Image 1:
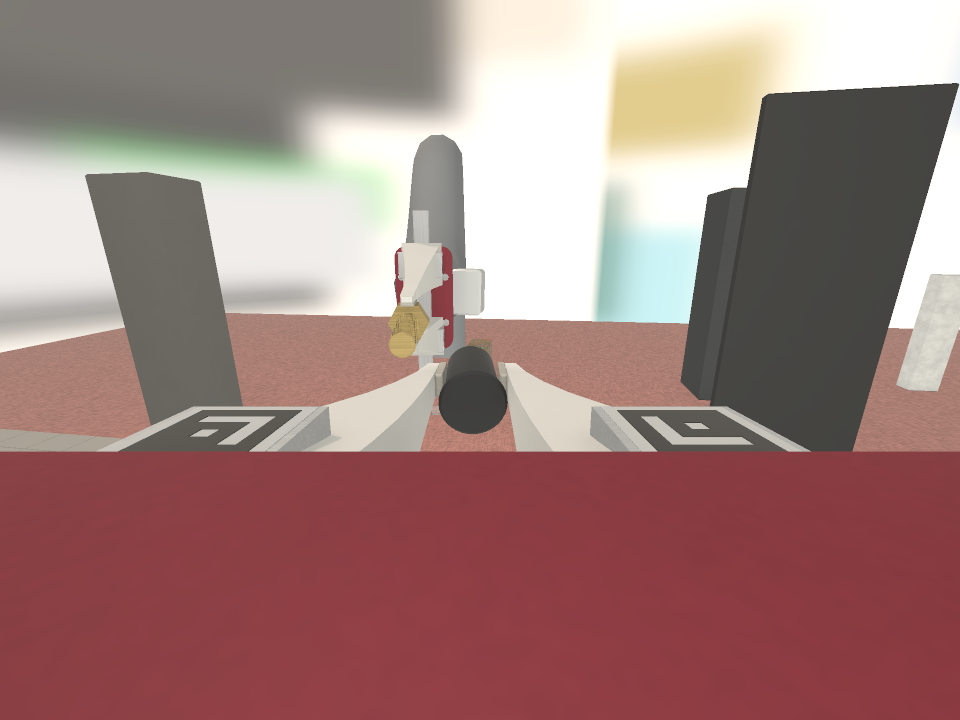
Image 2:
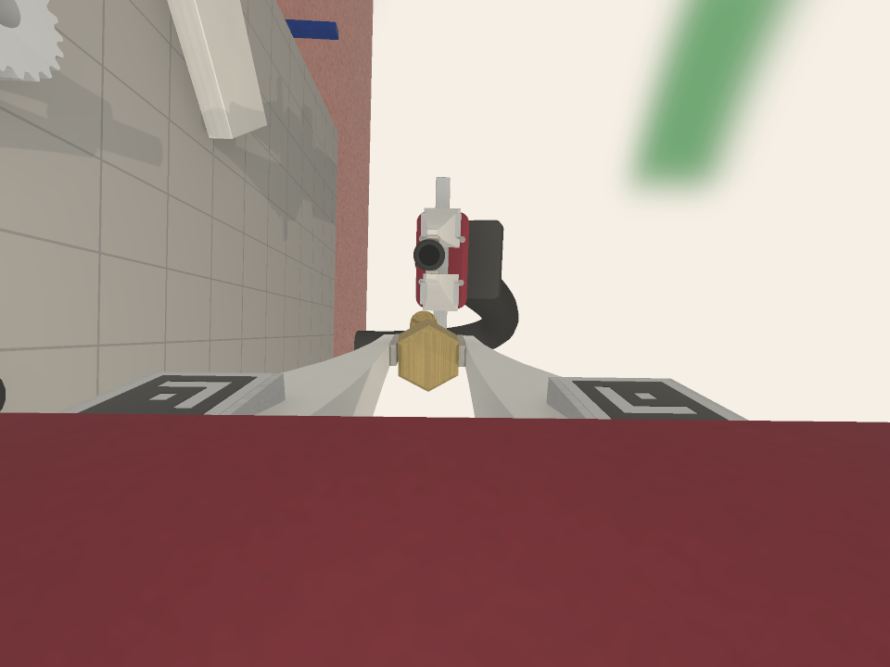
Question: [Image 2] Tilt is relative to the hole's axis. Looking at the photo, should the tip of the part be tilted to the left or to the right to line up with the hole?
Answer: To the right.
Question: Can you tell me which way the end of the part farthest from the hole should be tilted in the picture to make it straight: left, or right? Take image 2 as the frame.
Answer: Left
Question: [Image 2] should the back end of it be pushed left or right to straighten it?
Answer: left
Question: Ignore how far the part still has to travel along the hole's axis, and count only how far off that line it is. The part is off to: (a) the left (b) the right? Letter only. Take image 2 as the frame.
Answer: a
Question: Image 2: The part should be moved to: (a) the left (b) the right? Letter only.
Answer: b
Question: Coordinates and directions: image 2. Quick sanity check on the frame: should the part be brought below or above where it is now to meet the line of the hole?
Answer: Above
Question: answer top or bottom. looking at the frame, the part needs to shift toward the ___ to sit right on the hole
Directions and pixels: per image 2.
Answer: top
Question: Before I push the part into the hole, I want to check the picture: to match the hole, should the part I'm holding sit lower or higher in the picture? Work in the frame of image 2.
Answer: higher
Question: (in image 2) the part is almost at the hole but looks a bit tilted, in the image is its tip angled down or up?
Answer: its tip is angled up.
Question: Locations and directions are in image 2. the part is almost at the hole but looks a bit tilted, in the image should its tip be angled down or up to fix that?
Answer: its tip should be angled down.
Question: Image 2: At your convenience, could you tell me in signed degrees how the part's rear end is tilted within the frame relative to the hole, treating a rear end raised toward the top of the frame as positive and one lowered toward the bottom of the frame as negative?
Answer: -3°
